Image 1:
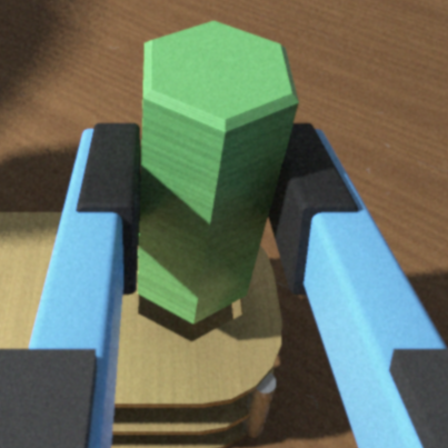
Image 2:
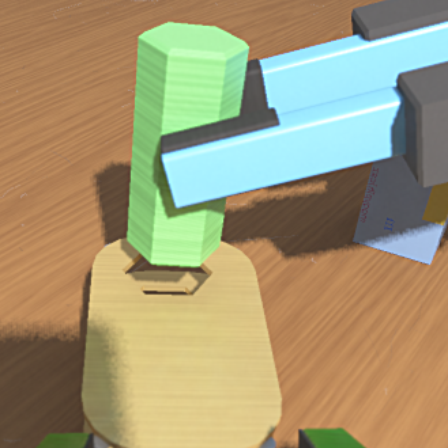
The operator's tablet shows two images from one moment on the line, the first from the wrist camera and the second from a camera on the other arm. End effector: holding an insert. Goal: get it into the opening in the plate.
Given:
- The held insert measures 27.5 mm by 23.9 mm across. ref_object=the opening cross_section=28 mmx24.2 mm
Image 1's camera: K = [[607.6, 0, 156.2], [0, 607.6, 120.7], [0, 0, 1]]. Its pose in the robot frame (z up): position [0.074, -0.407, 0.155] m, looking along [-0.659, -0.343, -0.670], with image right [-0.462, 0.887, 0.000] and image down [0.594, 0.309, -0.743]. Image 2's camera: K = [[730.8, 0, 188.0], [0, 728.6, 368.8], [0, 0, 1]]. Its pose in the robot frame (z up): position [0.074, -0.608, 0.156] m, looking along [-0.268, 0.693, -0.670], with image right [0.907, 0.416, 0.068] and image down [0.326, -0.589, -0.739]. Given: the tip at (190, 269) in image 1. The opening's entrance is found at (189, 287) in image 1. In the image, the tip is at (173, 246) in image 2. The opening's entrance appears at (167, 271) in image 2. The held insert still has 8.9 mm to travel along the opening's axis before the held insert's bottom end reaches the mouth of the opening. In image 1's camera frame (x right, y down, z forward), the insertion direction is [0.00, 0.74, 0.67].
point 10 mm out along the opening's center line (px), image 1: (190, 262)
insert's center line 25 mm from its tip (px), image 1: (200, 201)
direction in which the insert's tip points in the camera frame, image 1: [-0.04, 0.72, 0.70]
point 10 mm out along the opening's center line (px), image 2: (169, 243)
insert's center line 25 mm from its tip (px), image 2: (181, 168)
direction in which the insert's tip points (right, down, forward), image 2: [-0.10, 0.76, 0.64]
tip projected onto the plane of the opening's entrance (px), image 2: (171, 271)
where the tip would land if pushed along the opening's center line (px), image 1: (189, 291)
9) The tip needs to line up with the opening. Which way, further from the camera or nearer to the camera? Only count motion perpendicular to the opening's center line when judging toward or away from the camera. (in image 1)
further
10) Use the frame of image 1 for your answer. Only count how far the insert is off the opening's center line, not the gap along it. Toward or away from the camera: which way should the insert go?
Away from the camera
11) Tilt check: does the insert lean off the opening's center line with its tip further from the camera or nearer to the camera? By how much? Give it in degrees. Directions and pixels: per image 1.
2 degrees further
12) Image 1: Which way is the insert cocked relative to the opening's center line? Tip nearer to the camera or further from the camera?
further
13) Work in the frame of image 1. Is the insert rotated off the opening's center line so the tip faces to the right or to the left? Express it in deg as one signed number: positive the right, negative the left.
-2
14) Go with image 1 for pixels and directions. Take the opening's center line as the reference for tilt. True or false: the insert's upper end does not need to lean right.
true
